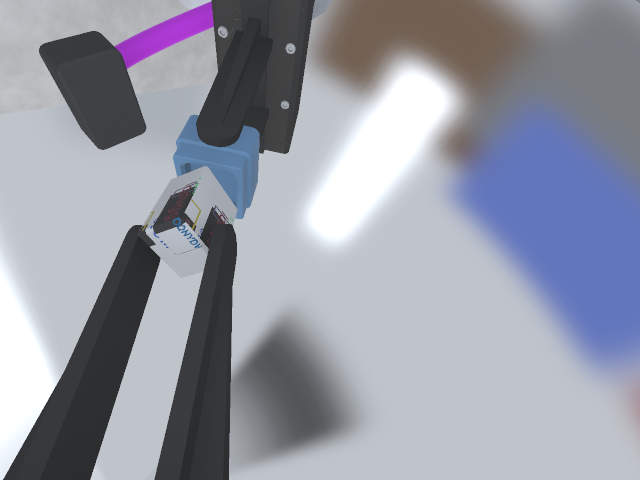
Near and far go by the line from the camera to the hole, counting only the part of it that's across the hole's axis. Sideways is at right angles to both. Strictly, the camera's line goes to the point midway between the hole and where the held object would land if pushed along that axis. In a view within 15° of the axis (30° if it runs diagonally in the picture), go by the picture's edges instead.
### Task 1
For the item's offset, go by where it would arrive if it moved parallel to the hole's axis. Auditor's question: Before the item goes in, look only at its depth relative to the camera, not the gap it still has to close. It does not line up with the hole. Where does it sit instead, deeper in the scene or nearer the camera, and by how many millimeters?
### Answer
Nearer the camera, 4.7 mm
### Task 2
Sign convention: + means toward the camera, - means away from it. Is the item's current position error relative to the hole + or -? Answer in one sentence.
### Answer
The error is +.
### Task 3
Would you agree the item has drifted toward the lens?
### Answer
Yes
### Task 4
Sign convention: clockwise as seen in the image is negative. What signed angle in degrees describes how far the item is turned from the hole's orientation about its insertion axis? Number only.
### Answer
33
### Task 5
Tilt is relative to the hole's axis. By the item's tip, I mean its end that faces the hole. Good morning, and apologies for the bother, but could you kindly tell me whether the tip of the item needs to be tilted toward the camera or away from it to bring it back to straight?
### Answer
Toward
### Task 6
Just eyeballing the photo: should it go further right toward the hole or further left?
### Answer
It should go further right.
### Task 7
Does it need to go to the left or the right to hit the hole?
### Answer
right
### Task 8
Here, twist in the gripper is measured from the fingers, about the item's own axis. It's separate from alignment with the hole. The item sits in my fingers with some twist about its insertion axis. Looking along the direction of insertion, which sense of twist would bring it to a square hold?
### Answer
Clockwise
